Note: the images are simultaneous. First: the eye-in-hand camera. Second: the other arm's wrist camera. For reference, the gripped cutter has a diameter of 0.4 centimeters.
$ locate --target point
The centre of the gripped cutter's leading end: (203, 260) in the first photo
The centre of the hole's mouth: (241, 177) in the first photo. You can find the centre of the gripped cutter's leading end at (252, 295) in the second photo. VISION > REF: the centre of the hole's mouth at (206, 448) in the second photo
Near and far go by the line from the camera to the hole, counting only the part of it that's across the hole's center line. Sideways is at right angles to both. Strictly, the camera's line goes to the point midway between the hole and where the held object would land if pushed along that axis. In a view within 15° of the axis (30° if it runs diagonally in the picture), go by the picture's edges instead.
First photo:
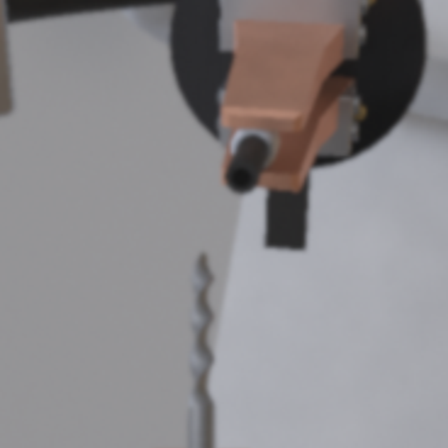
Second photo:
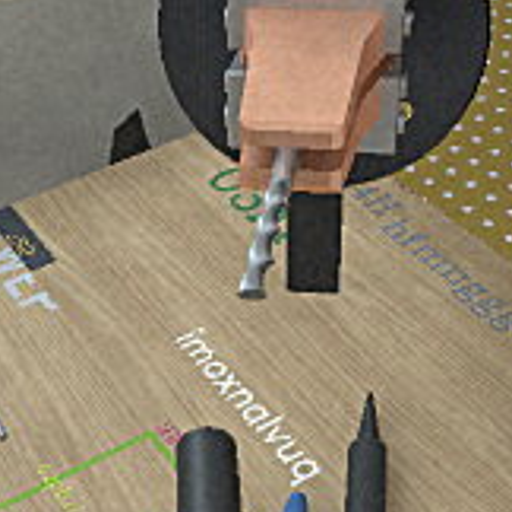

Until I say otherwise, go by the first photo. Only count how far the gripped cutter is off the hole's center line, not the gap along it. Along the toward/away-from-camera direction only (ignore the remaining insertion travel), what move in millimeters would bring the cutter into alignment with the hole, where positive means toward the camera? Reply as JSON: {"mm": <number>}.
{"mm": 7.7}
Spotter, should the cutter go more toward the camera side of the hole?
Yes
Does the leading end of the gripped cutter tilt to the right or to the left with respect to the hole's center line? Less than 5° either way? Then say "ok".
left
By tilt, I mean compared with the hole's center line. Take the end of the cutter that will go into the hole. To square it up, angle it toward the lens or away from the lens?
Away from the lens
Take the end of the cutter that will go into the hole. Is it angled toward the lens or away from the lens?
Toward the lens
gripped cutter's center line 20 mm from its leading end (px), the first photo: (202, 337)
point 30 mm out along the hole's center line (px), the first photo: (215, 240)
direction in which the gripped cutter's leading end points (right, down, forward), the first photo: [-0.02, -0.58, 0.81]
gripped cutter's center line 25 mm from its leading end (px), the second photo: (272, 217)
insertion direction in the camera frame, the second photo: [0.05, 0.59, -0.81]
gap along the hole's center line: 24.0 mm
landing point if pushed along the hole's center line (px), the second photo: (267, 426)
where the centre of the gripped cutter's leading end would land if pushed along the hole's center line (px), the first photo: (225, 208)
